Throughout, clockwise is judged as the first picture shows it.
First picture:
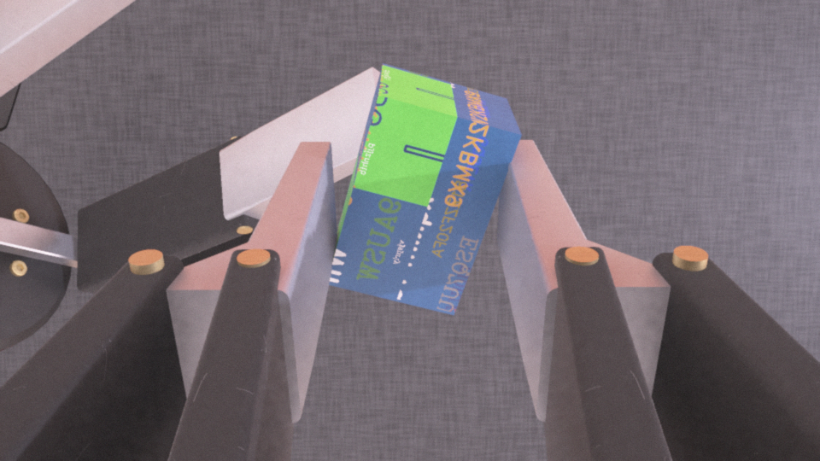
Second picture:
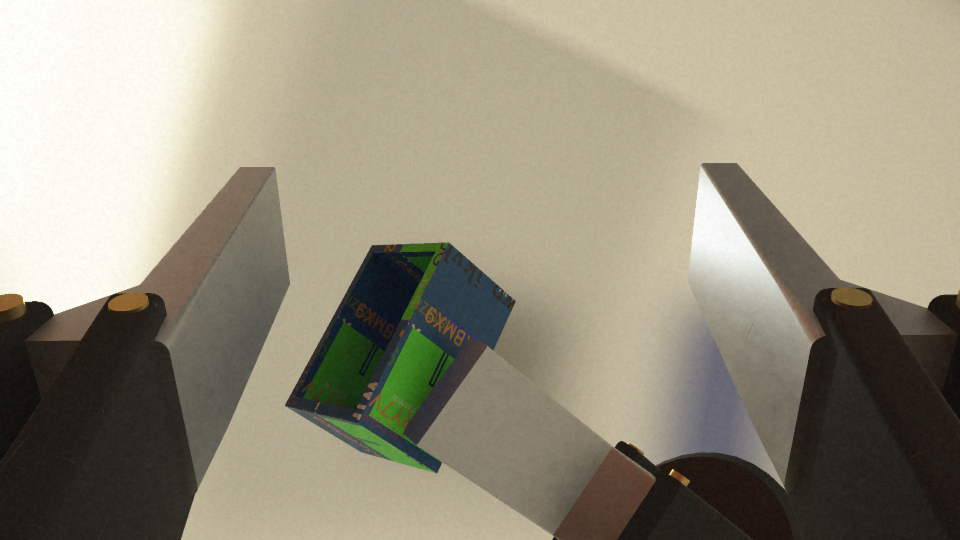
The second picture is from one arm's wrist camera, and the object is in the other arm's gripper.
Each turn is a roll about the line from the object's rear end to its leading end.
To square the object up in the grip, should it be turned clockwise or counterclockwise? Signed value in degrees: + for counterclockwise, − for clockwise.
17
